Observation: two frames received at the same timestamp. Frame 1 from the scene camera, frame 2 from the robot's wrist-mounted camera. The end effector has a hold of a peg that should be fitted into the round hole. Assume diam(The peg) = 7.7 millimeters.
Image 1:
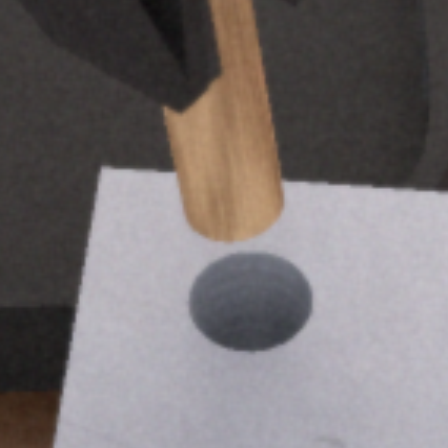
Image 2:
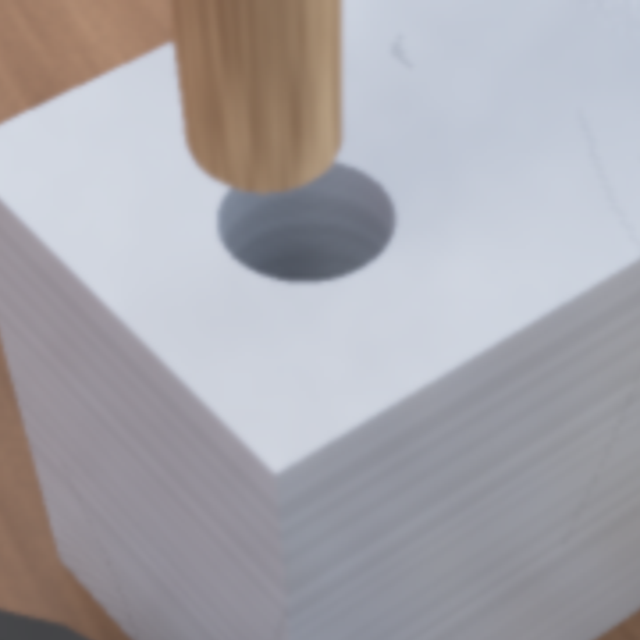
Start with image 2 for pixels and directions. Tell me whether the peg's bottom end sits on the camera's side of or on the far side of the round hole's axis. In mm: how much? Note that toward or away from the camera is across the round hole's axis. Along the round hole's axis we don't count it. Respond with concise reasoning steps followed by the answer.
Image 2: tip at (264, 143), round hole at (306, 219)
Image 1: tip at (235, 210), round hole at (250, 301)
Let g be the gap along the axis, d the offset away from image 2's camera, and s the offset to the right in image 2
s ≈ -1.9 mm
In image 2 it looks 3.5 mm out along the axis: 0.76 g + 0.64 d + 0.01 s = 3.5
In image 1 it looks 6.9 mm out along the axis: 0.59 g - 0.55 d - 0.59 s = 6.9
Solving: g = 7.1 mm, d = -2.9 mm
Answer: camera's side, 2.9 mm
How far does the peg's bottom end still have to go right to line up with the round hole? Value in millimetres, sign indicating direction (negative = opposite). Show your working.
Tip at (264, 143), round hole at (306, 219)
Gap along the axis ≈ 7.1 mm
Pushed straight in, it lands at (273, 259)
Its miss has a component of 35.2 px left
Scale that way ≈ 19.01 px/mm
Offset = 35.2 / 19.01 = 1.9 mm
Answer: 1.9
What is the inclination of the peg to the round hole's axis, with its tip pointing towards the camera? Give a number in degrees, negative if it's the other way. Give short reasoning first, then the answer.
If it were straight, the peg would be seen about 52° from end-on
It's seen about 45° from end-on
Its back end leans 52 - 45 = 7° towards the camera, so its tip points away from the camera
Answer: -7
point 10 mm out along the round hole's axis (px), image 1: (247, 221)
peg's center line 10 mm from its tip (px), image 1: (218, 120)
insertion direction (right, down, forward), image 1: [0.05, 0.51, 0.86]
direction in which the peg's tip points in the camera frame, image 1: [0.14, 0.57, 0.81]
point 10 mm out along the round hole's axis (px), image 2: (297, 48)
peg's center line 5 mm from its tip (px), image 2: (259, 59)
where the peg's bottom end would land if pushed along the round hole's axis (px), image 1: (237, 266)
